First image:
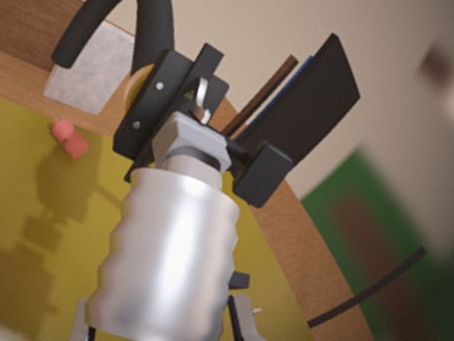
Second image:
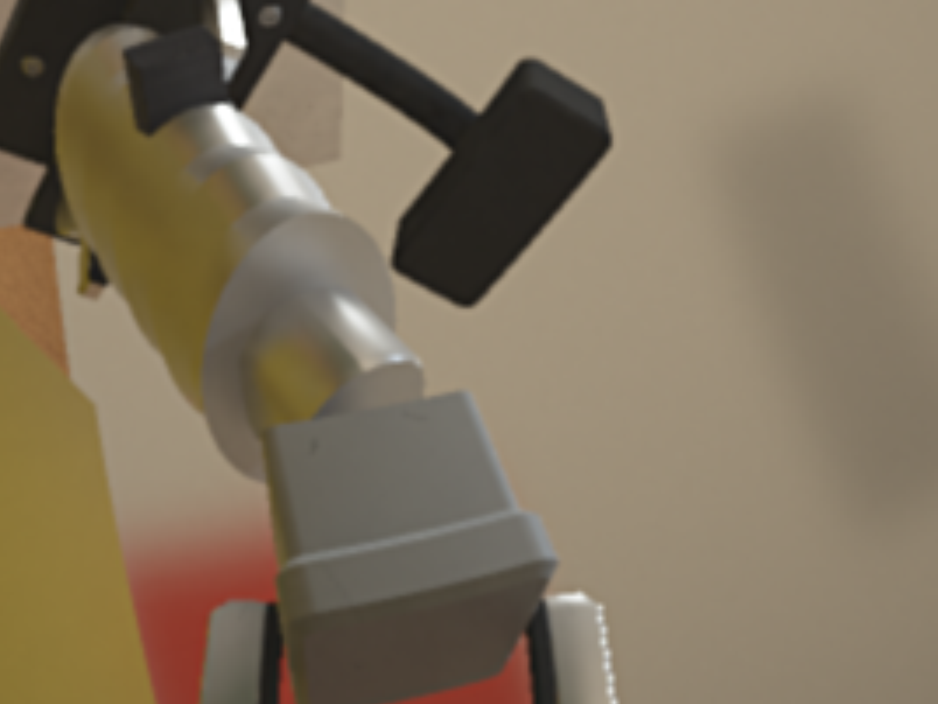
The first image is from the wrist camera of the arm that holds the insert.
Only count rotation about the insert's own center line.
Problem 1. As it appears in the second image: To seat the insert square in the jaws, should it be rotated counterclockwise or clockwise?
clockwise
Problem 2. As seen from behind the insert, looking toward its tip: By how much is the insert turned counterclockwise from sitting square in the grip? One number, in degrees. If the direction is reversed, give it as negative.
-29
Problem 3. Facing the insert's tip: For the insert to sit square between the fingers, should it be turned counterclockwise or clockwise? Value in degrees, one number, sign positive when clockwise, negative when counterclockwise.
29
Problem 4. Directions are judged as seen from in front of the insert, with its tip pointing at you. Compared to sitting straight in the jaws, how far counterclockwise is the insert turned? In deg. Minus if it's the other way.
29
